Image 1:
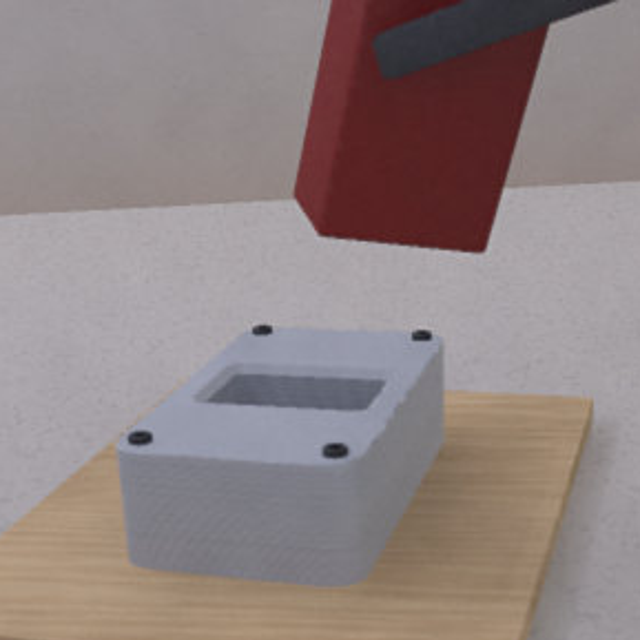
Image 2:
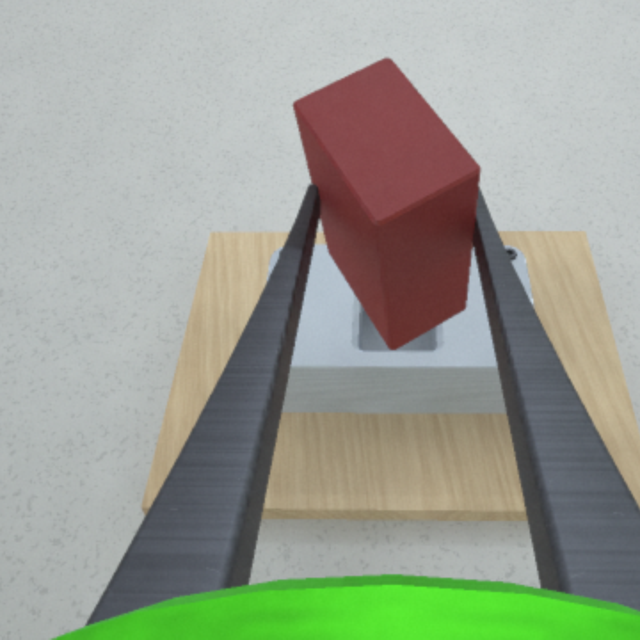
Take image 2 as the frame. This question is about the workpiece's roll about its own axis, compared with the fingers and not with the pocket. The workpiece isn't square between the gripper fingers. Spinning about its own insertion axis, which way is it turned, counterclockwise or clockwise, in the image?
counterclockwise
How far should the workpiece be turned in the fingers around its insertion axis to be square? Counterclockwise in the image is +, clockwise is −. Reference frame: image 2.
-31°
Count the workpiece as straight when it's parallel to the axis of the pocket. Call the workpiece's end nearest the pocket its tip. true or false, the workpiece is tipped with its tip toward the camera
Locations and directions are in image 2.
false
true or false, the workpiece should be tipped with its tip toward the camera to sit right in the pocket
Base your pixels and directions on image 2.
true
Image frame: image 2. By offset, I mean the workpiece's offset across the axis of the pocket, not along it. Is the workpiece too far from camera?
No
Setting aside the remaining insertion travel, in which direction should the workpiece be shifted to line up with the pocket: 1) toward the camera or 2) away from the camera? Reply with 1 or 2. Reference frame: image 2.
2
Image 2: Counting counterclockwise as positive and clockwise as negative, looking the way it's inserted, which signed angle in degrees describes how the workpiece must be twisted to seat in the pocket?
-31°
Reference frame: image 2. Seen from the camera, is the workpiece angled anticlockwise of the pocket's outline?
Yes
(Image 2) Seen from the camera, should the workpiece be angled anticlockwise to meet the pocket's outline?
No
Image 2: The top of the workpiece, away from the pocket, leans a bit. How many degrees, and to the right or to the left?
2° to the left
